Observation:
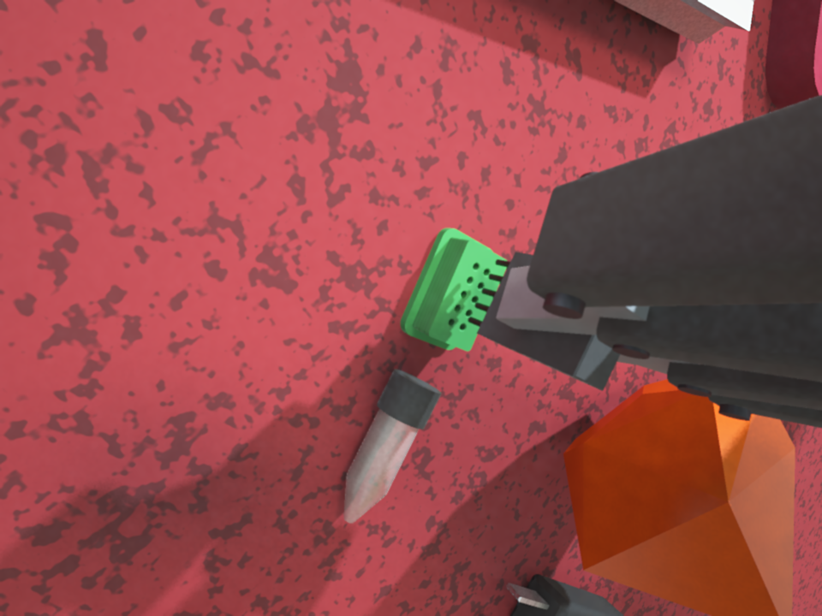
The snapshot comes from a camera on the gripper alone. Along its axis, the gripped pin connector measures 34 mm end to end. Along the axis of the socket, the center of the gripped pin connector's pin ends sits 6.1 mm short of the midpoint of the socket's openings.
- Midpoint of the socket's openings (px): (469, 297)
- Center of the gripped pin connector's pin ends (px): (489, 294)
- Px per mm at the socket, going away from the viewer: 3.4
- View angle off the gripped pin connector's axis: 37.7°
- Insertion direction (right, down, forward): [-0.48, -0.22, 0.85]
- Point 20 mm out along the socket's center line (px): (529, 317)
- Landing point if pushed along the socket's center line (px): (473, 289)
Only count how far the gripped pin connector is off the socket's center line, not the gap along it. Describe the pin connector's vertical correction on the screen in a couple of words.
Move it down
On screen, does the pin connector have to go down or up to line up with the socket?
Down
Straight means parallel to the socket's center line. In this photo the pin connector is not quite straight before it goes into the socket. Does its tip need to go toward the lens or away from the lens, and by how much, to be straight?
Toward the lens, 2.4°
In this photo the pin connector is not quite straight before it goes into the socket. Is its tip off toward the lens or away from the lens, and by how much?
Away from the lens, 2.4°
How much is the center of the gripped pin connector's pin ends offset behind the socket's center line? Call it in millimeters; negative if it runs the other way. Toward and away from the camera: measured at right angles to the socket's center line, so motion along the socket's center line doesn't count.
+0.3
